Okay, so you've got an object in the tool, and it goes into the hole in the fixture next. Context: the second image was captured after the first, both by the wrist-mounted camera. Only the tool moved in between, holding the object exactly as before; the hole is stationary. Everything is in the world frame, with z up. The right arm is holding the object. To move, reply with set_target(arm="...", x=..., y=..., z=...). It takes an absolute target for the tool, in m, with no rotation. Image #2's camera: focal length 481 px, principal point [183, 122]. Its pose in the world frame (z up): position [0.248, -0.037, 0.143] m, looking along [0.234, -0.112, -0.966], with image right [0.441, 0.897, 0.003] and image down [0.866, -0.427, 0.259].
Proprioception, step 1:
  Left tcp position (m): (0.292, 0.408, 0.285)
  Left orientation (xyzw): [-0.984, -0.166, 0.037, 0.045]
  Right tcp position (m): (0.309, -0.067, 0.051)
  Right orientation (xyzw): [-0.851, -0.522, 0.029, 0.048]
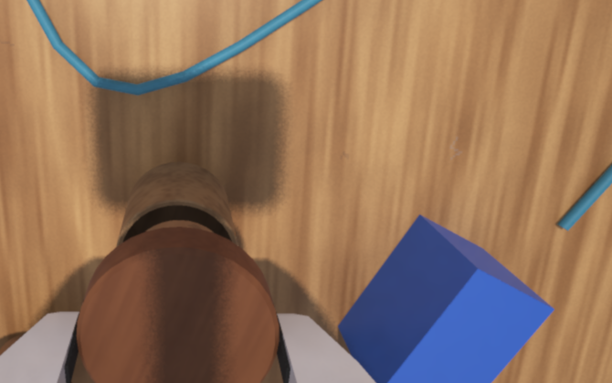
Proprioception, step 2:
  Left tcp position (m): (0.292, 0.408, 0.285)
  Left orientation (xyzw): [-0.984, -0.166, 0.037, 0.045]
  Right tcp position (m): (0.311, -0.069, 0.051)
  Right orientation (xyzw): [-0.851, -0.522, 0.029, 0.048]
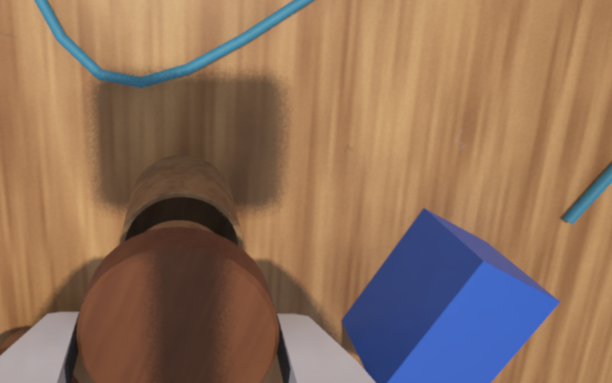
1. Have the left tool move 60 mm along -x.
set_target(arm="left", x=0.232, y=0.408, z=0.285)
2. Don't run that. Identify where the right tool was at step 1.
(0.309, -0.067, 0.051)
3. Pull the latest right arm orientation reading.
[-0.851, -0.522, 0.029, 0.048]
